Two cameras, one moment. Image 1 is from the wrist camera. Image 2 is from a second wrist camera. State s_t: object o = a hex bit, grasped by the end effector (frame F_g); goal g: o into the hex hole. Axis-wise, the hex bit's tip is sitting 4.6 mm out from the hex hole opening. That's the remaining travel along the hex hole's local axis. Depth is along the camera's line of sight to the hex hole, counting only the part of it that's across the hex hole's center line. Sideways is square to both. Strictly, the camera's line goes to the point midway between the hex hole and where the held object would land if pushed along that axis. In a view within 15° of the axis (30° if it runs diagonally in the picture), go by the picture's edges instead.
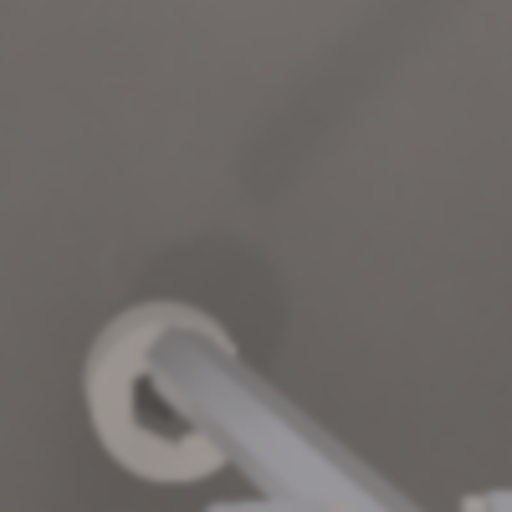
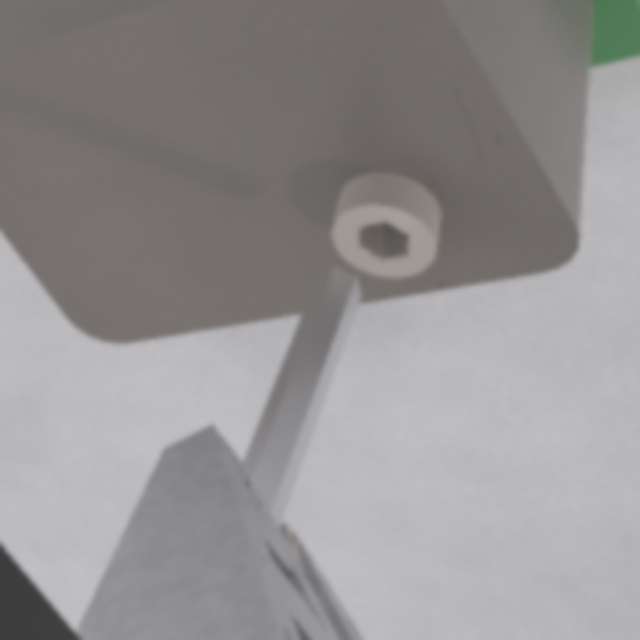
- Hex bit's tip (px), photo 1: (178, 358)
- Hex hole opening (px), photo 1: (171, 401)
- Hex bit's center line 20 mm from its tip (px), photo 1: (307, 473)
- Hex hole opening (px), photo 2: (383, 241)
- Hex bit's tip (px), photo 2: (339, 285)
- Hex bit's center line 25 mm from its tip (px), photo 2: (269, 471)
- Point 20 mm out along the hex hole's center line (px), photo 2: (351, 417)
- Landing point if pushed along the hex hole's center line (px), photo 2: (347, 248)
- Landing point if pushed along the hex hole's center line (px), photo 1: (169, 337)
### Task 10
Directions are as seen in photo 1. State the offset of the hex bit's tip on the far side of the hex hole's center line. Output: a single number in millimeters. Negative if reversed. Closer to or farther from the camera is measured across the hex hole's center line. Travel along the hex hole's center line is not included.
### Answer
-3.4
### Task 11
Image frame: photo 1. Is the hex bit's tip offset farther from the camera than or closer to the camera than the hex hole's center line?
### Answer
Closer
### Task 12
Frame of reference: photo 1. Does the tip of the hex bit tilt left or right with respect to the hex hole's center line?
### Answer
Left
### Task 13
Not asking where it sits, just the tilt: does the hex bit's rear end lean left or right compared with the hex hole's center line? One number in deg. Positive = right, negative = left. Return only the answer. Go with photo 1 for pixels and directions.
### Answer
10
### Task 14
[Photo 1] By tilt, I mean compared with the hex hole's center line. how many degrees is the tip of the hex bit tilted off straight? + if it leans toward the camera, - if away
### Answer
+5°
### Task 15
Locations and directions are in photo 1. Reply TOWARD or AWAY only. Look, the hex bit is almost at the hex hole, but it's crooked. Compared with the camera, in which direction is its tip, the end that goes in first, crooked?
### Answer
TOWARD
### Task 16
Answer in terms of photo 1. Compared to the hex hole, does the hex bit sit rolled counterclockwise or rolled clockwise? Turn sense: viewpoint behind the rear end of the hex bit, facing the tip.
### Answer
Counterclockwise
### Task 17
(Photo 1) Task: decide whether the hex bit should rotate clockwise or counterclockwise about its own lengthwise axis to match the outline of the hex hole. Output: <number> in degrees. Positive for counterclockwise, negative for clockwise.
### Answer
-16
